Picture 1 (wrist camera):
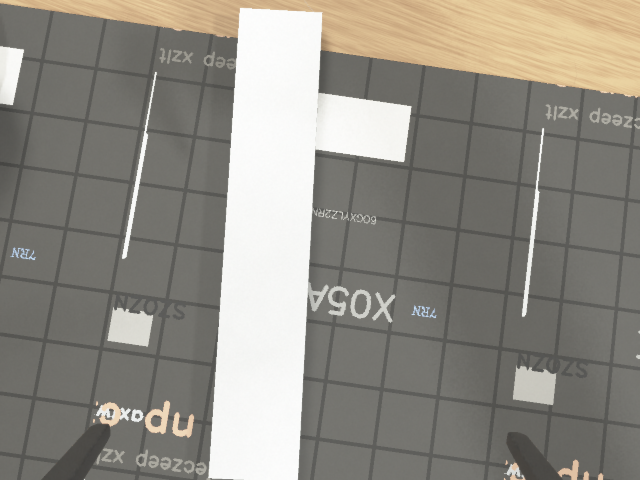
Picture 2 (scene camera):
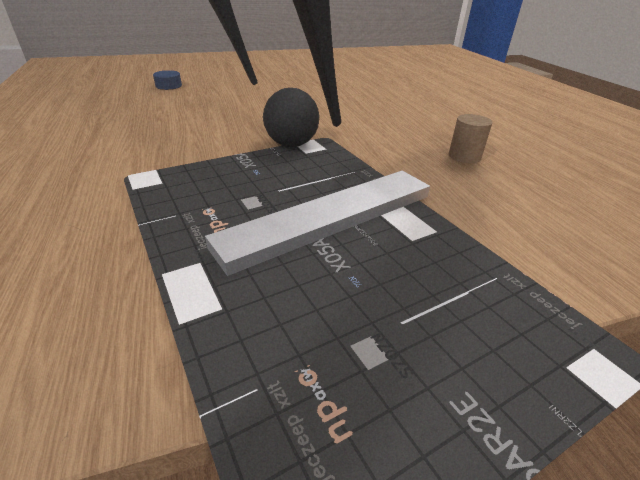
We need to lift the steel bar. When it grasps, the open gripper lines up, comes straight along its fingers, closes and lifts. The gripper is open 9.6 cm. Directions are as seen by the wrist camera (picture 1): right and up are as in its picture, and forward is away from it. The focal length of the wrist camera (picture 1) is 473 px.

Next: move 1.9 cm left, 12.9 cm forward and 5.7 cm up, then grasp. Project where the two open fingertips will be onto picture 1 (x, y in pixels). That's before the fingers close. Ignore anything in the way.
(184, 217) and (370, 222)

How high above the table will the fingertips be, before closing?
0.6 cm

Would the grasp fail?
No

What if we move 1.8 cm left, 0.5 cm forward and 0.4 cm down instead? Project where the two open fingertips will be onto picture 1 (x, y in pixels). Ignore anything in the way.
(46, 437) and (427, 445)

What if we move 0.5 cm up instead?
(109, 410) and (505, 418)
